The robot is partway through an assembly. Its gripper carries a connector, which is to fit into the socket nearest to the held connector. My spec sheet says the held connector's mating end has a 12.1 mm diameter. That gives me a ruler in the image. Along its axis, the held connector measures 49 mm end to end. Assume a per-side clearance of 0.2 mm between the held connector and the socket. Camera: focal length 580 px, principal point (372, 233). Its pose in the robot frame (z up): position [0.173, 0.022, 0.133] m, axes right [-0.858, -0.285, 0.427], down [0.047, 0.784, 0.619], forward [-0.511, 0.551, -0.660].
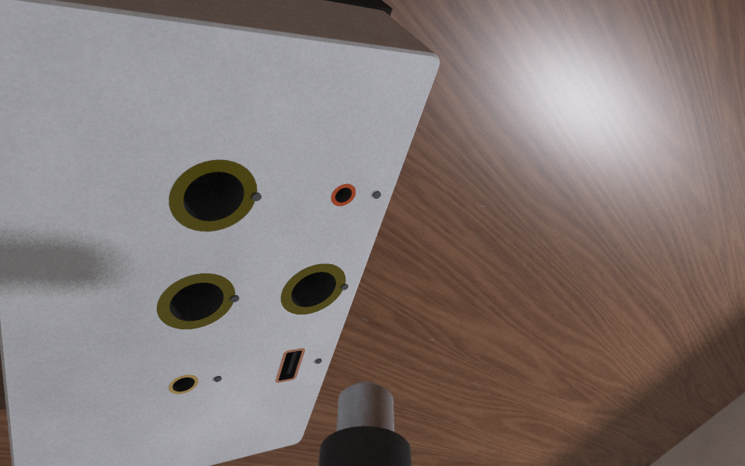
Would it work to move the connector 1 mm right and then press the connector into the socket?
Not yet. Tilt the connector's rear end 23° right and 10° away from the camera, pivoting on its tip. Then make that move, and slide it straight in.
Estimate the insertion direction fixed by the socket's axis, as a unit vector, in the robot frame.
[0.00, 0.00, -1.00]
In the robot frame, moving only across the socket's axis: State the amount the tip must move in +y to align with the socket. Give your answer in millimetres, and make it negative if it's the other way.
0
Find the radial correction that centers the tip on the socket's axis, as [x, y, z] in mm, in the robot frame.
[-0.7, 0.1, 0.0]
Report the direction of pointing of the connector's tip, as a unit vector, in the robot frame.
[-0.42, -0.07, -0.90]
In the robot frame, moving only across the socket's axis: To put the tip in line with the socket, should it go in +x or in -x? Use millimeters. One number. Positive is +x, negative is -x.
-1
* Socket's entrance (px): (313, 289)
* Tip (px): (365, 393)
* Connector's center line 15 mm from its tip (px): (365, 456)
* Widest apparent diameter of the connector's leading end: 38 px
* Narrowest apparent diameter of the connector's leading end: 23 px
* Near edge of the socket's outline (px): (306, 275)
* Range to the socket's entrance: 15.3 cm
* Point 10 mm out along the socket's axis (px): (328, 317)
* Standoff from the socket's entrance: 34 mm
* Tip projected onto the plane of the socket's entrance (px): (311, 289)
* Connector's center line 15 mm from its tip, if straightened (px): (396, 451)
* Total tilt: 25°
